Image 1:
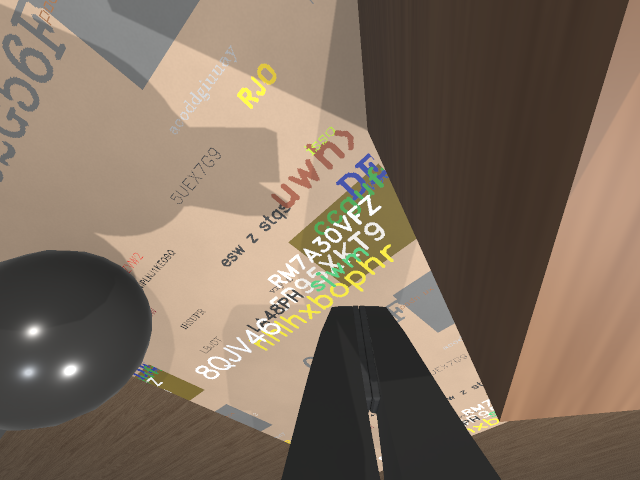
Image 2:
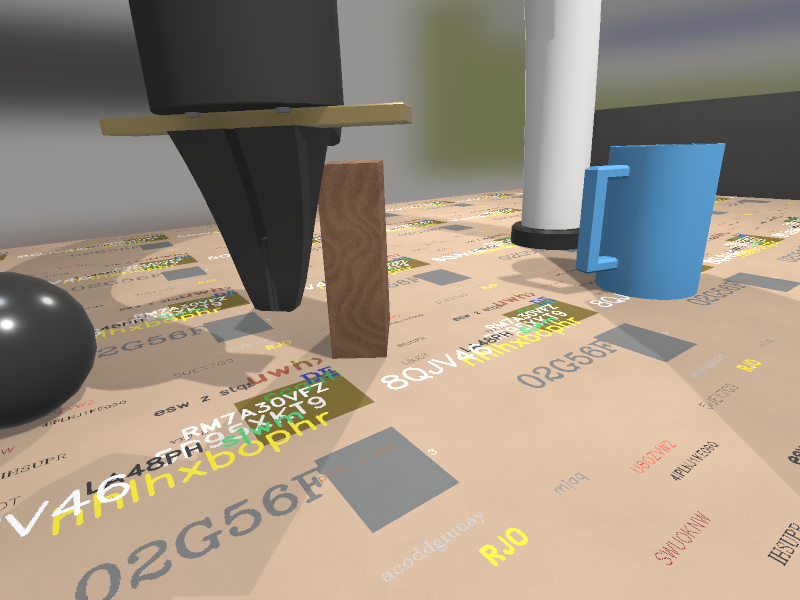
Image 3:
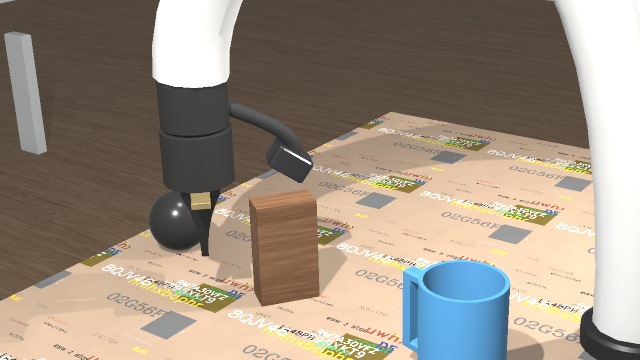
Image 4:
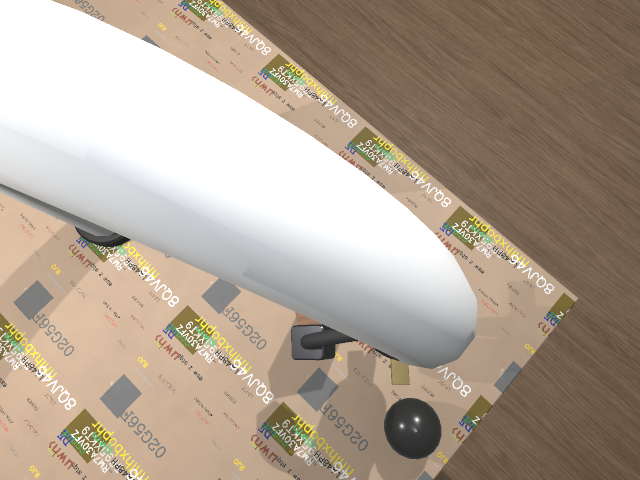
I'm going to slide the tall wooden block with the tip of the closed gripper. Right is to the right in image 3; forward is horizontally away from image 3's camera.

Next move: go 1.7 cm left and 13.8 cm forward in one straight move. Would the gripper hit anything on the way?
Yes
